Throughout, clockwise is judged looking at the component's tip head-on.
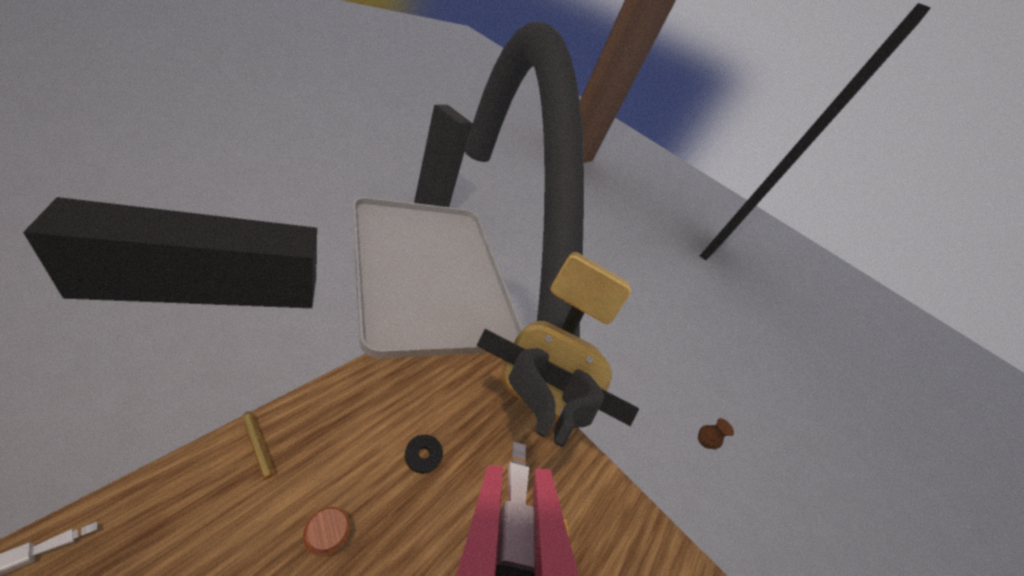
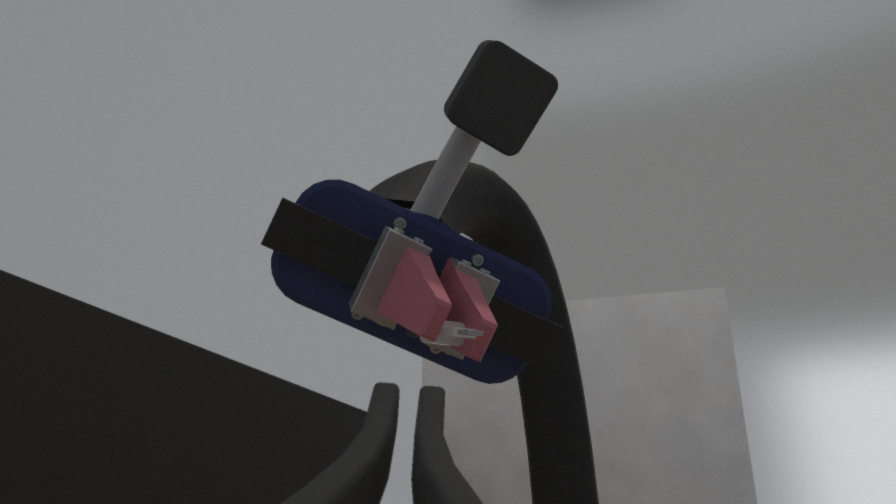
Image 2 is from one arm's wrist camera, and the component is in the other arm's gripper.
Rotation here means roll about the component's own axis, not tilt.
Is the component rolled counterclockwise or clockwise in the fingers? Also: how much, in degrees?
counterclockwise, 16°

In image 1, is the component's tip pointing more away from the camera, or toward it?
away
